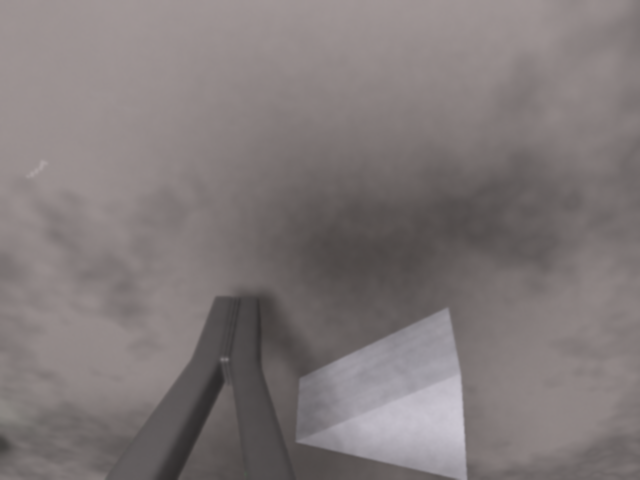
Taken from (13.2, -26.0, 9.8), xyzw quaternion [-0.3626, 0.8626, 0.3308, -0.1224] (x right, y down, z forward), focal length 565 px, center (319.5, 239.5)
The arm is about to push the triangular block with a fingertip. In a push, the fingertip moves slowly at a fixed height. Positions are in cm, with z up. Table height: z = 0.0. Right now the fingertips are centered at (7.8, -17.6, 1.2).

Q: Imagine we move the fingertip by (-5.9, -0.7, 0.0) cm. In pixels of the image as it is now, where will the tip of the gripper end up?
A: (422, 404)

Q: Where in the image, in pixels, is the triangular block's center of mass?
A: (403, 402)

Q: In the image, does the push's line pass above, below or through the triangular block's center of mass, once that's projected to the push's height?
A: Above it

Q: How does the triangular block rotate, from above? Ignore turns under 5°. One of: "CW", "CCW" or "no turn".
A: CW
